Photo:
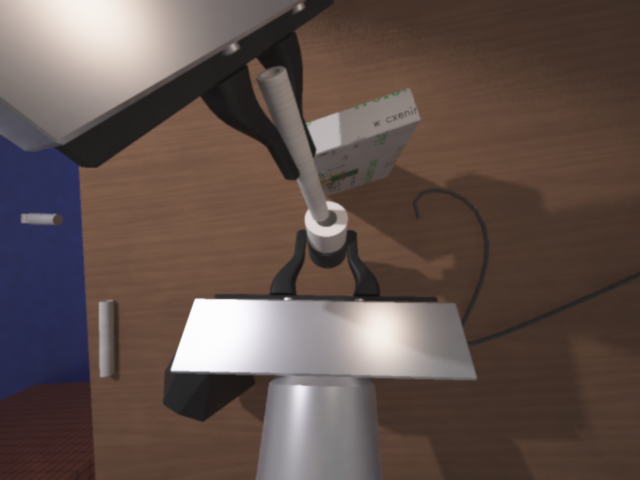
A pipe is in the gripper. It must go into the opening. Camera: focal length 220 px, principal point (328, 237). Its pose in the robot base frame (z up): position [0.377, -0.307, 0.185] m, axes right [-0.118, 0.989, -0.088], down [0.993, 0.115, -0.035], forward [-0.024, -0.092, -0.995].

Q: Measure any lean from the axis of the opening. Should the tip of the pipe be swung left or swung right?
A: It should be swung left.
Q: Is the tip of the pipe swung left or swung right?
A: It's swung right.
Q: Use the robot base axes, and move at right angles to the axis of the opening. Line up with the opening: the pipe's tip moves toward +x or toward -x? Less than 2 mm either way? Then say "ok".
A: ok
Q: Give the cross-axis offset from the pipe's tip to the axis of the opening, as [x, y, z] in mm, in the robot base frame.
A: [1.0, 3.6, 0.6]
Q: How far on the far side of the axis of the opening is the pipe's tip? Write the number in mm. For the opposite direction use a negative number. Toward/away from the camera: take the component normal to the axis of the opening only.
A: 1.9
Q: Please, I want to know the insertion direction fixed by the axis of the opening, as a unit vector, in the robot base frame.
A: [0.49, 0.00, -0.87]
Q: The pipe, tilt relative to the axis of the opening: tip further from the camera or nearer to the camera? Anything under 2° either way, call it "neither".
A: Nearer
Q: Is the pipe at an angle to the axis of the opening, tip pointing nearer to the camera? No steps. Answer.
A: Yes
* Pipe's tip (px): (320, 214)
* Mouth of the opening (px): (326, 218)
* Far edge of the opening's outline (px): (325, 209)
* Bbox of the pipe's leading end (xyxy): [312, 208, 329, 221]
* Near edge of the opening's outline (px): (326, 227)
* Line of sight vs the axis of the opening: 36°
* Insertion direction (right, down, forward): [0.02, 0.51, 0.86]
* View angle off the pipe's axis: 43°
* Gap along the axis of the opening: 1.2 mm
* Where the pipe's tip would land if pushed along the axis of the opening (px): (320, 215)
